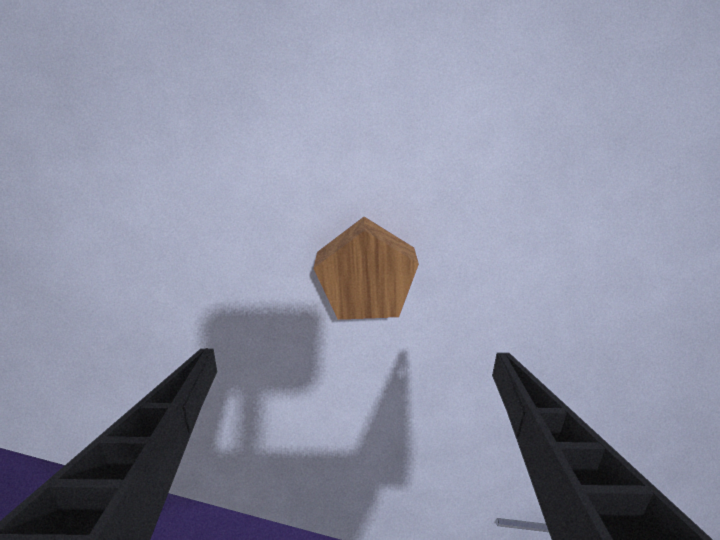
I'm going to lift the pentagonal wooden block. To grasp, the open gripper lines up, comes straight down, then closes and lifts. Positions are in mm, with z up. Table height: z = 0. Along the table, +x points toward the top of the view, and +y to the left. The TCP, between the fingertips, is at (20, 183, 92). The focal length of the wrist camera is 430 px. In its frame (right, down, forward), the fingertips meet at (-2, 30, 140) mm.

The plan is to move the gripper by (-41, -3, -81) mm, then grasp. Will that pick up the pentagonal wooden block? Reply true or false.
false
